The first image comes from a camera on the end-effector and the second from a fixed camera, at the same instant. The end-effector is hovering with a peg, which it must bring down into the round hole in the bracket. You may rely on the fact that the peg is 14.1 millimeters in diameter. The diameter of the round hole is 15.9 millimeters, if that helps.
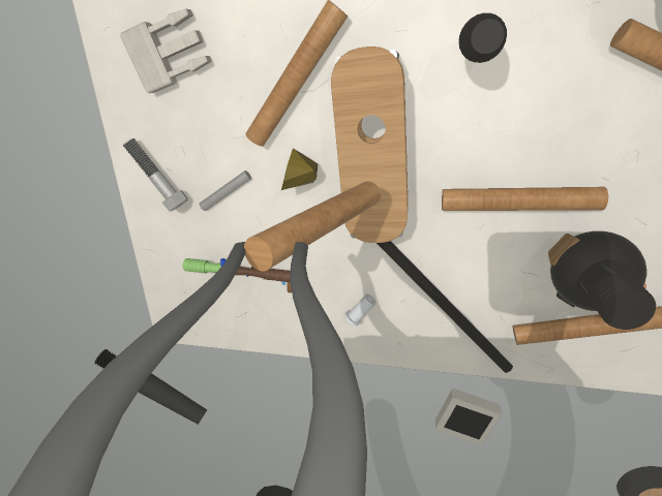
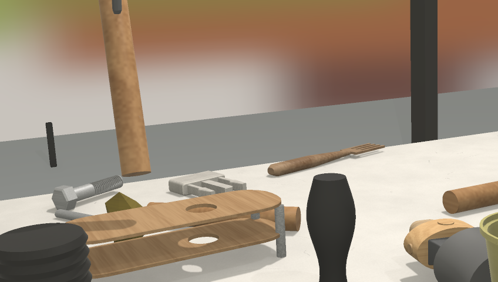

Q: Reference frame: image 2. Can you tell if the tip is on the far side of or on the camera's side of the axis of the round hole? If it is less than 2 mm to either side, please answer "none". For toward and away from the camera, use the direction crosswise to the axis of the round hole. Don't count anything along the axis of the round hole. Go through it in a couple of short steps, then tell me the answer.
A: Tip at x=136, y=174, round hole at x=201, y=208
Gap along the axis ≈ 22.2 mm
Pushed straight in, it lands at x=140, y=218
Its miss has a component of 5.0 px towards the camera
Scale that way ≈ 0.57 px/mm
Offset = 5.0 / 0.57 = 8.8 mm
Answer: Camera's side
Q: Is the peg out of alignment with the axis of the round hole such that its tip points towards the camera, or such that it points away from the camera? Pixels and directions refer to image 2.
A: Towards
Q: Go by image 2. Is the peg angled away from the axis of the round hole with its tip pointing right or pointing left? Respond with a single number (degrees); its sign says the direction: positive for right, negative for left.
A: 4
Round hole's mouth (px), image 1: x=371, y=129
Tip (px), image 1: x=369, y=193
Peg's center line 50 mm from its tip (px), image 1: x=320, y=220
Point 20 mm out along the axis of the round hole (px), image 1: x=367, y=135
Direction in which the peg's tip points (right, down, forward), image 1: [0.52, -0.35, 0.78]
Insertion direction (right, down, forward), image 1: [0.19, -0.41, 0.89]
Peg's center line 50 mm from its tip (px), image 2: x=122, y=73
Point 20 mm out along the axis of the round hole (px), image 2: x=198, y=169
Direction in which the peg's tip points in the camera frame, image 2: [0.16, 0.97, -0.15]
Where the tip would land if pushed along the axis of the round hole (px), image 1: x=373, y=182
